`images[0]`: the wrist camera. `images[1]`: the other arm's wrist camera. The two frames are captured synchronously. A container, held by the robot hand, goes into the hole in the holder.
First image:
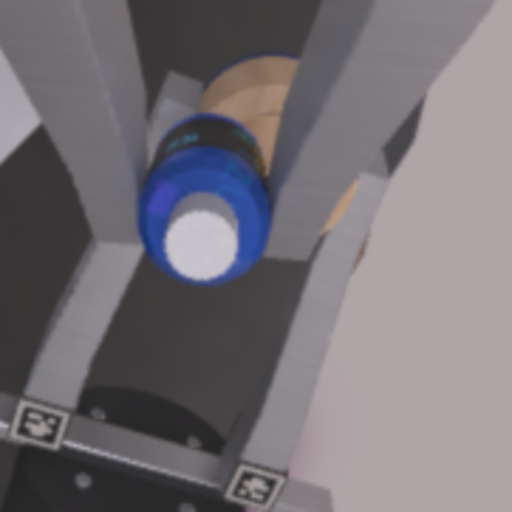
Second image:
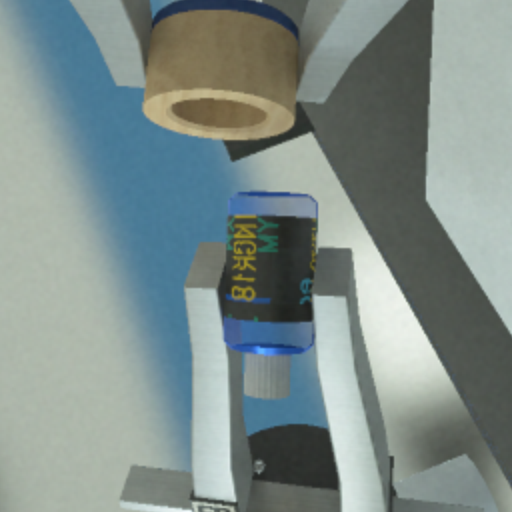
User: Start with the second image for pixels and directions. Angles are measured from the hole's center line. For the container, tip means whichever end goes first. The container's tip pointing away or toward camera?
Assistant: toward
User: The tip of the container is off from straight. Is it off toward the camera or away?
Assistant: toward
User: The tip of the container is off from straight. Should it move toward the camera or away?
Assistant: away
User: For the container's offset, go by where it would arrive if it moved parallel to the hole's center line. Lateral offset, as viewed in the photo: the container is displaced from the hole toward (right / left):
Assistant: Right
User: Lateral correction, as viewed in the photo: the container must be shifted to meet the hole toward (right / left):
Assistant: Left
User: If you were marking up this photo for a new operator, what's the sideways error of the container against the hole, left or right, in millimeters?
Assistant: Right, 16.7 mm
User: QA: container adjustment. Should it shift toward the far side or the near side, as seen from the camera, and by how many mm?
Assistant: Near side, 4.0 mm
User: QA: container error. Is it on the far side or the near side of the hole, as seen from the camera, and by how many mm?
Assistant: Far side, 4.0 mm
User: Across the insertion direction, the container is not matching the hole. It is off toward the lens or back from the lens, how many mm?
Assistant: Back from the lens, 4.0 mm.
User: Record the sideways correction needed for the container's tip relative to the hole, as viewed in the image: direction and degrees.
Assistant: Right, 2°
